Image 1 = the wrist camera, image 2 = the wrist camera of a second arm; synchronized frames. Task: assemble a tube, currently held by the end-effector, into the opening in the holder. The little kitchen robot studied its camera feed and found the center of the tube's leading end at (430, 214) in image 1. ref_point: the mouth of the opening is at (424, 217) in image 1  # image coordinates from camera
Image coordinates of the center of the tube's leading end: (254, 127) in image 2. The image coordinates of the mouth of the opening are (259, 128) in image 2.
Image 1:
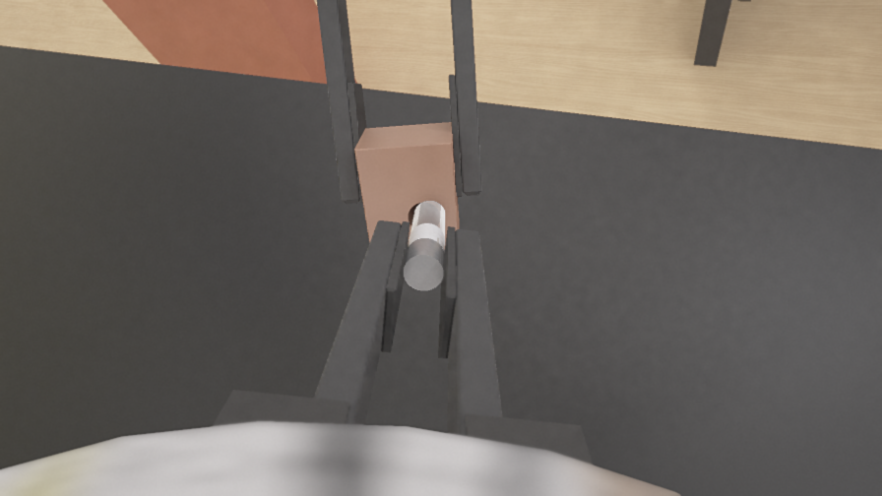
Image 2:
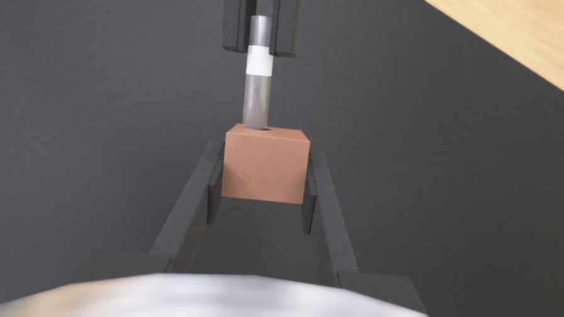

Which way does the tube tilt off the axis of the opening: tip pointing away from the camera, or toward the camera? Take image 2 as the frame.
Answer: Away

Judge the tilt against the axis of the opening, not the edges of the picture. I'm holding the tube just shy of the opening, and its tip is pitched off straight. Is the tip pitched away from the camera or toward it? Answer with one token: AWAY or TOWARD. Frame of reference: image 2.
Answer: AWAY

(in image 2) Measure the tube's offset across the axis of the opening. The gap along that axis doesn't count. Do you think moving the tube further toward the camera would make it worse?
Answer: Yes
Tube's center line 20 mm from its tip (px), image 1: (427, 237)
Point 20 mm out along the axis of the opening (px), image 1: (420, 245)
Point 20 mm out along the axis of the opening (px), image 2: (263, 82)
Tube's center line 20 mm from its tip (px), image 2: (258, 80)
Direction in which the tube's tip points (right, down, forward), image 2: [-0.10, 0.96, 0.26]
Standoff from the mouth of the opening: 0.5 mm
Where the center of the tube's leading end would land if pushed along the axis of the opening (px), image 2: (254, 128)
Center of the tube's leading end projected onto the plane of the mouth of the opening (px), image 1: (430, 213)

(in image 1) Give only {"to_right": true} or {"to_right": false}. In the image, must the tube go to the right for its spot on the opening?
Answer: {"to_right": false}

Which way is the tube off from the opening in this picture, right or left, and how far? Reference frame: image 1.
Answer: Right, 1.8 mm
